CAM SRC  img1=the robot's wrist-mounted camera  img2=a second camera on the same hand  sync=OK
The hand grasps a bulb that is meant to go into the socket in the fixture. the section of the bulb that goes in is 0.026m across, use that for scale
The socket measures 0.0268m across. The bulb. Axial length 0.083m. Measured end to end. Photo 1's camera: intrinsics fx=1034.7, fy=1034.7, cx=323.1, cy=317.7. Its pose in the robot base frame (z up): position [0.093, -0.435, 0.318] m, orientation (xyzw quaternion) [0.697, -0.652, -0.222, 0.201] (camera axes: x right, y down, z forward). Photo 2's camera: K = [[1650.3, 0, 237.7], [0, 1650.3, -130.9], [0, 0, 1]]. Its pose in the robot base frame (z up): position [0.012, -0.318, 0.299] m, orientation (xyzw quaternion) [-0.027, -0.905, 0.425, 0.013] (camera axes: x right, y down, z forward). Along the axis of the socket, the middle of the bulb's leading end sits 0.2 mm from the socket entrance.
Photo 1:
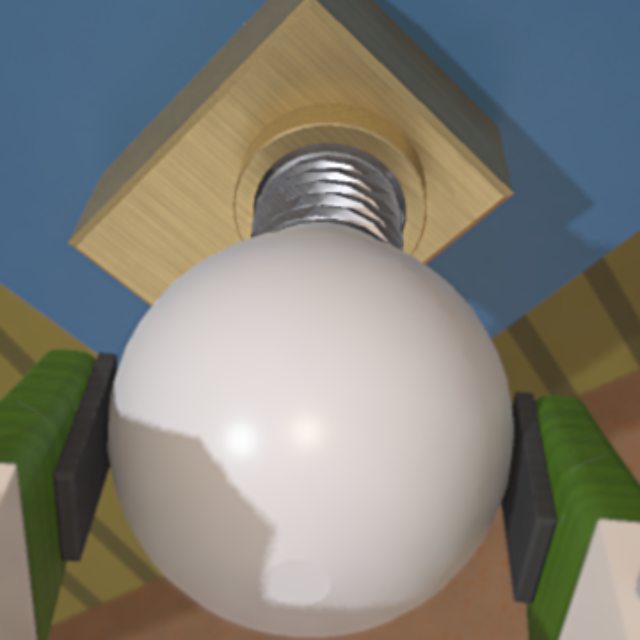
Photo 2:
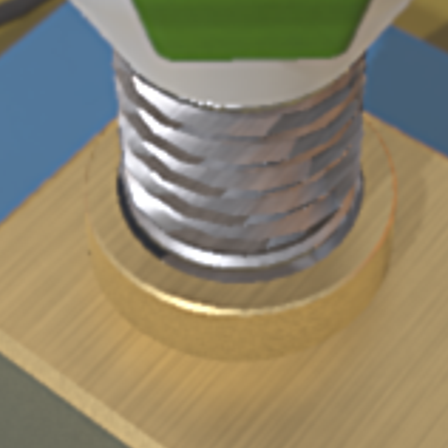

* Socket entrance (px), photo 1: [329, 213]
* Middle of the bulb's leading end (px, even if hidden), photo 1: [329, 213]
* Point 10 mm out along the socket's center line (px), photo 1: [327, 242]
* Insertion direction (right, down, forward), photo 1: [0.05, -0.57, 0.82]
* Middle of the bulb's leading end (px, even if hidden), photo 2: [240, 179]
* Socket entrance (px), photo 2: [240, 180]
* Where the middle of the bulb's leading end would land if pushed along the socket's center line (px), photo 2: [240, 180]
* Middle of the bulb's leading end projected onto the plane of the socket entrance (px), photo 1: [329, 213]
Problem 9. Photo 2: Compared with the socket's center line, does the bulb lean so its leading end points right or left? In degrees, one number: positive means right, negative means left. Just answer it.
0
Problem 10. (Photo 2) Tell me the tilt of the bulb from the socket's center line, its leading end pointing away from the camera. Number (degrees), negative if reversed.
0
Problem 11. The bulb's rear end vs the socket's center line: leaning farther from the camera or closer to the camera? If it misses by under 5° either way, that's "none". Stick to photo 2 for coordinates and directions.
none
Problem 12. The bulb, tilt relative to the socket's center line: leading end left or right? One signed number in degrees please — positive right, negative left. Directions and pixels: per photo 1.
0
